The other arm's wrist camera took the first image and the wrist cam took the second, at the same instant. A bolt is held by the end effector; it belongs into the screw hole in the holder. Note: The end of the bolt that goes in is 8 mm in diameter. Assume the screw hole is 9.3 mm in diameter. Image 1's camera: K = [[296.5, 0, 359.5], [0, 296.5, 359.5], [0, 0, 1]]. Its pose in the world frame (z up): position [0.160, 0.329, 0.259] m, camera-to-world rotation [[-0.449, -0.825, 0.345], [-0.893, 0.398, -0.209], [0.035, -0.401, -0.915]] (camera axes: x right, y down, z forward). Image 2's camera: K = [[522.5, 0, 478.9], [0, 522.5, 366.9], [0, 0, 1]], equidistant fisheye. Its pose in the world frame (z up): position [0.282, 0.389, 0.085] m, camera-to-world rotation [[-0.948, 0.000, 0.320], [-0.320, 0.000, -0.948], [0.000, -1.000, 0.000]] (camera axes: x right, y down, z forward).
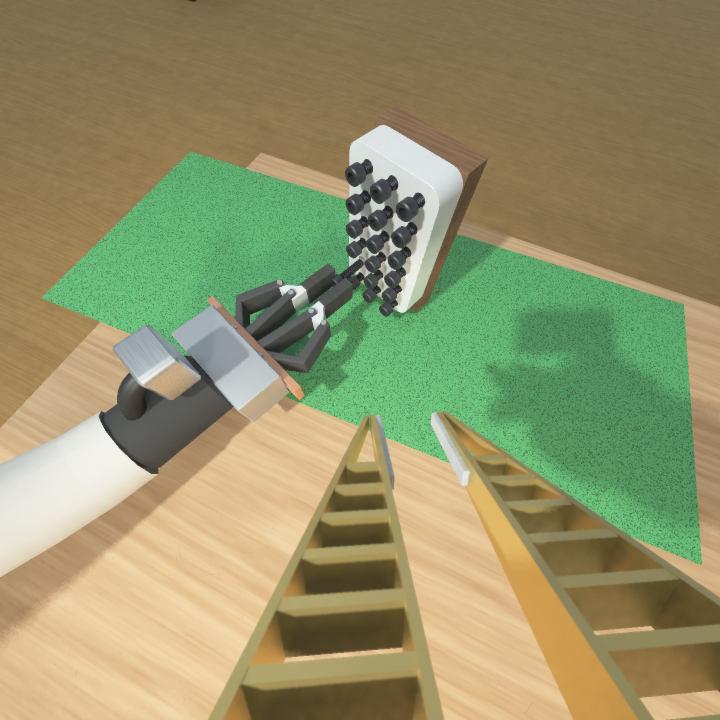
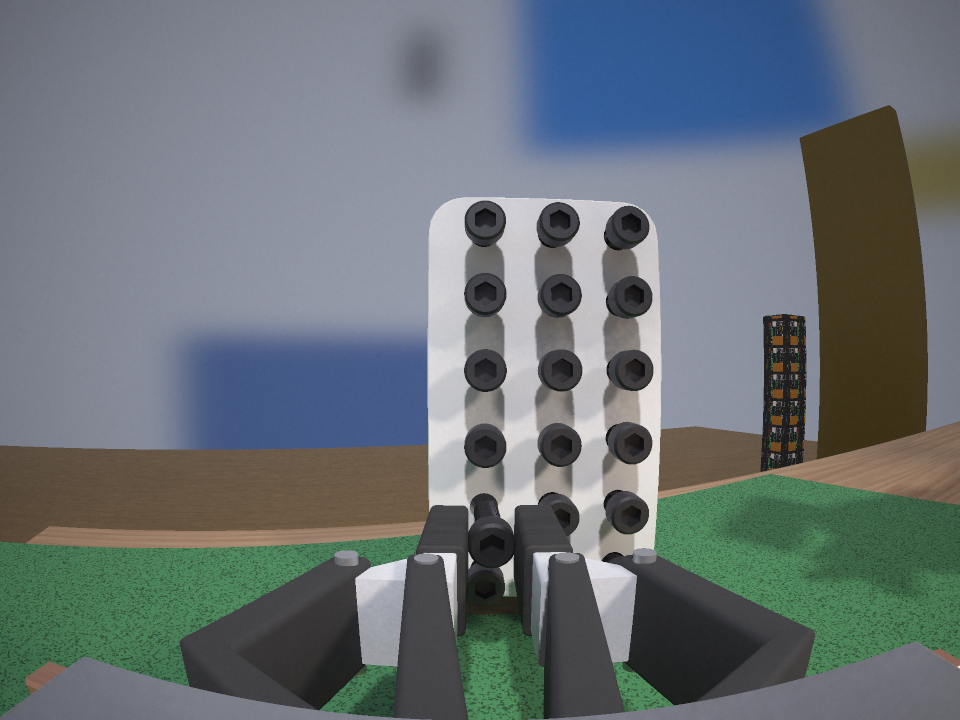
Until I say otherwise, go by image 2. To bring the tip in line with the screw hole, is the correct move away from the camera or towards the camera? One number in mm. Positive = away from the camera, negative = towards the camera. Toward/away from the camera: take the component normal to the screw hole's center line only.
-0.4

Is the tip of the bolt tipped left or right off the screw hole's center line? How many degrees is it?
0.9 deg left

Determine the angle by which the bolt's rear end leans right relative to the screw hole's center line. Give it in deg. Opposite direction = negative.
0.9

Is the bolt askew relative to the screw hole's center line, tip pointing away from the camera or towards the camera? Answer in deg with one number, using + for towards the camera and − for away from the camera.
0.1

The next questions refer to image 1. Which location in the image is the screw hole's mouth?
x=362, y=260

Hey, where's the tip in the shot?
x=361, y=262

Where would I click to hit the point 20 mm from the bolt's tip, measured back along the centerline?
x=346, y=274

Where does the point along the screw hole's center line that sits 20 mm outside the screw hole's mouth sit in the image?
x=347, y=272

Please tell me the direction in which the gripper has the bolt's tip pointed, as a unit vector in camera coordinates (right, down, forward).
[0.68, -0.66, 0.32]

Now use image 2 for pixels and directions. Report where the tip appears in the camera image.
x=485, y=509

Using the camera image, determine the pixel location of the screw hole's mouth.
x=483, y=506

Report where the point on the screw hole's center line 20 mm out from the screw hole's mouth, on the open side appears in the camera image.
x=485, y=524

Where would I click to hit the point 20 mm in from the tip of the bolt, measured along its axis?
x=489, y=528

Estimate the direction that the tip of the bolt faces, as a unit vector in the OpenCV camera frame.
[-0.03, 0.00, 1.00]

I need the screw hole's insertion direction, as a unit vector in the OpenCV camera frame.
[-0.02, 0.00, 1.00]

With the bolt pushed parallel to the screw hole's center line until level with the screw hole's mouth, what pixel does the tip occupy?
x=485, y=507

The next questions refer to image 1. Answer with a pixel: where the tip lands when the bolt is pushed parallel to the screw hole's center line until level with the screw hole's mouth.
x=362, y=261
